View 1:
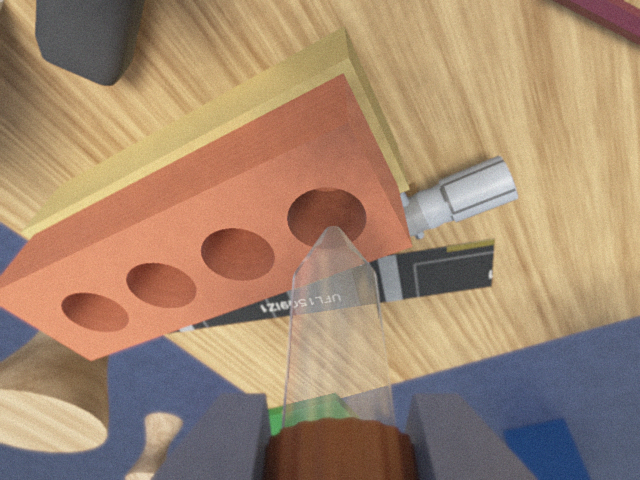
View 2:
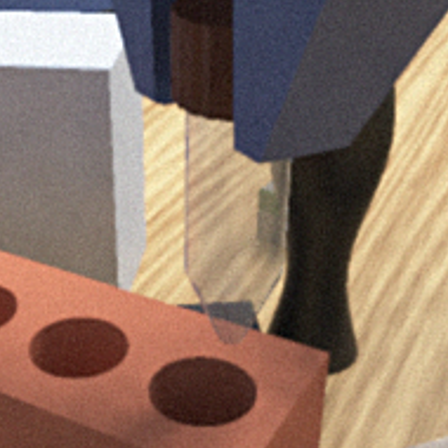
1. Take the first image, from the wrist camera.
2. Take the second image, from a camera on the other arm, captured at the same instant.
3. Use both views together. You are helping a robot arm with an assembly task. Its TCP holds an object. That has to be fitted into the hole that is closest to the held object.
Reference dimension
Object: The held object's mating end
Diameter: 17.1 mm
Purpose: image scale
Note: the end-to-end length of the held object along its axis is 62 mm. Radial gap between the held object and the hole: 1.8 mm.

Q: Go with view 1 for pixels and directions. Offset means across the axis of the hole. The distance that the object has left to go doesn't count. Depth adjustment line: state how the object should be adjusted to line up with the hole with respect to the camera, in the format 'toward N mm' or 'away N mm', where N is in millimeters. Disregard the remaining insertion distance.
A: away 5 mm
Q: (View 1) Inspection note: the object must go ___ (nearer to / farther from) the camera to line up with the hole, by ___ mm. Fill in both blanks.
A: Farther from, 5 mm
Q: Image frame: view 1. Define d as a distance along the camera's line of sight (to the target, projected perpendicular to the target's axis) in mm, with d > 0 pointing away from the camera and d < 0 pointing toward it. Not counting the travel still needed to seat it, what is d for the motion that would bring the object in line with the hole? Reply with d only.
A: 5
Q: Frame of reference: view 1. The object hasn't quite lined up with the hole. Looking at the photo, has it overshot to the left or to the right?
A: It has overshot to the right.
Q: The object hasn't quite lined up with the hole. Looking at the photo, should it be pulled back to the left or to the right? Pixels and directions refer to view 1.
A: It should be pulled back to the left.
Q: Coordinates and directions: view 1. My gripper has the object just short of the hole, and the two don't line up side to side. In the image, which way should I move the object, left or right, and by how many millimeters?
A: Left, 1 mm
